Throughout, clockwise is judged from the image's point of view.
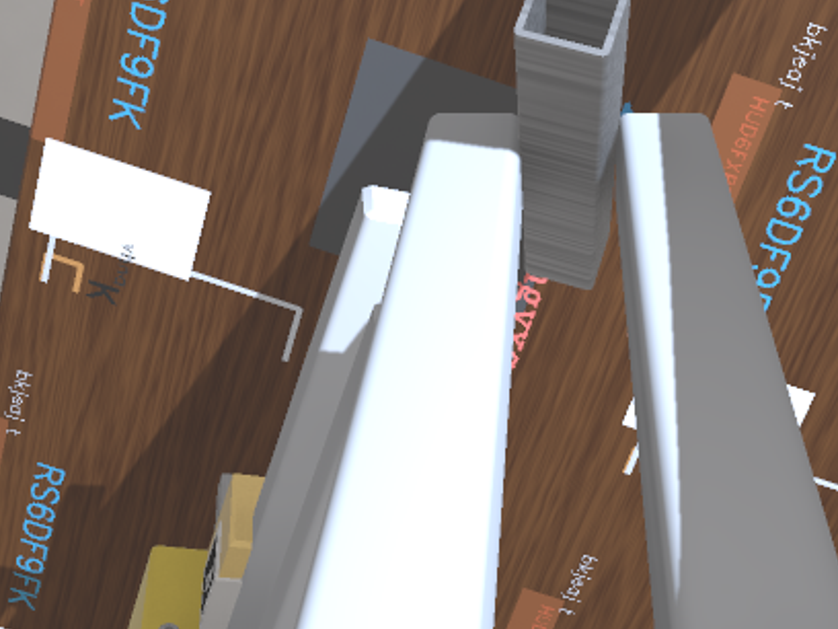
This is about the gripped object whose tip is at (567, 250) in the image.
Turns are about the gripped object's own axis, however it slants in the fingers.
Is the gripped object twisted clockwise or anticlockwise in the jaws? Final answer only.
Clockwise
